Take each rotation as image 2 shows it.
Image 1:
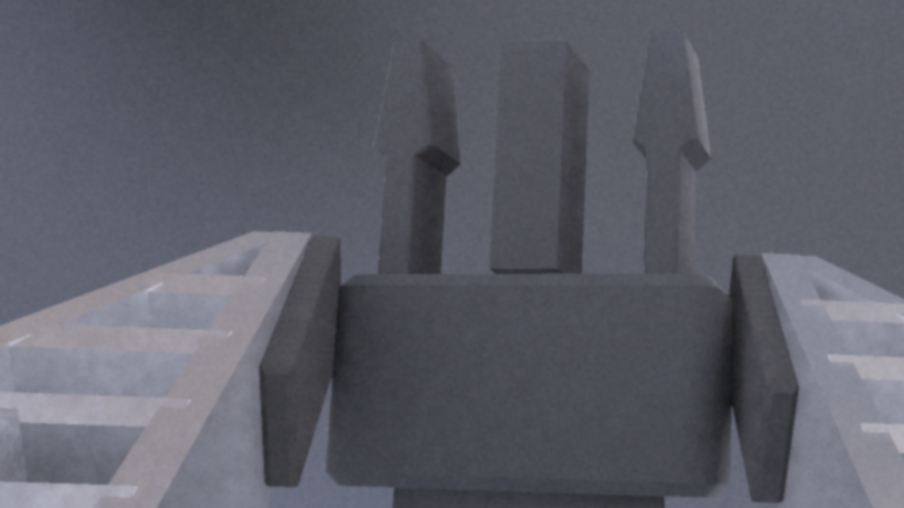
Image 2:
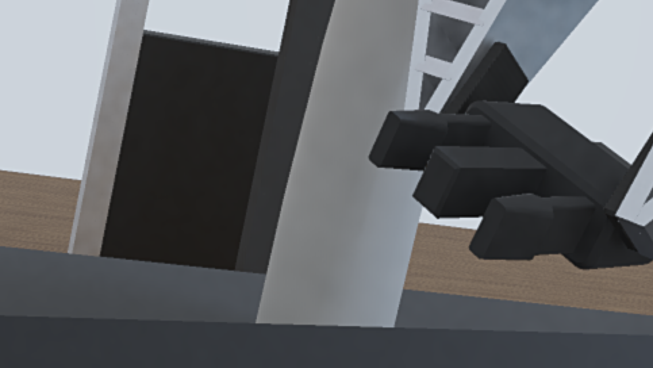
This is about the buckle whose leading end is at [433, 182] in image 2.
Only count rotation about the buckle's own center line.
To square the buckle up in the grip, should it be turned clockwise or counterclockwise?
counterclockwise
